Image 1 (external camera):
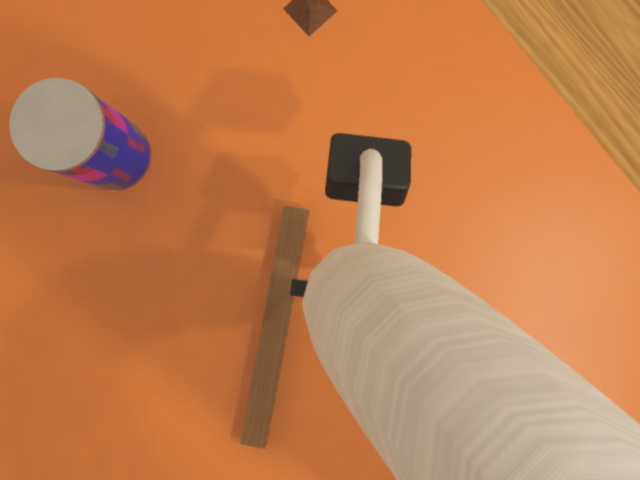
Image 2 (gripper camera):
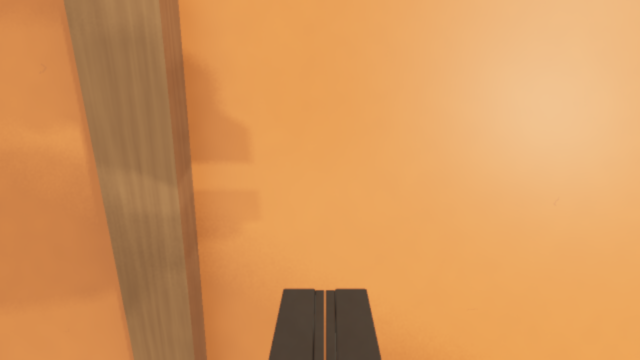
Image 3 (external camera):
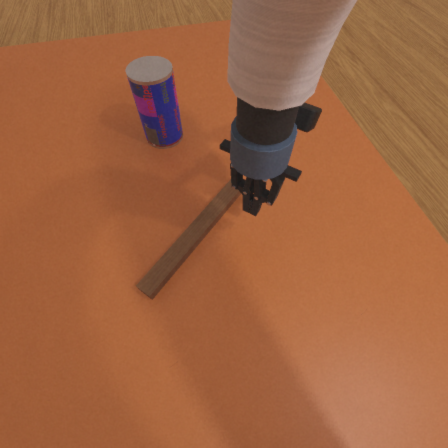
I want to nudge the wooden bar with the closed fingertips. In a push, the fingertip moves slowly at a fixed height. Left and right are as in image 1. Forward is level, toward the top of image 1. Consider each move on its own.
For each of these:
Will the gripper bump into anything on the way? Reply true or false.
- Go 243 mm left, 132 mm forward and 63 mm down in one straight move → true
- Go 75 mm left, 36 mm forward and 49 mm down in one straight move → true
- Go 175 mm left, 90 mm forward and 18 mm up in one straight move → true
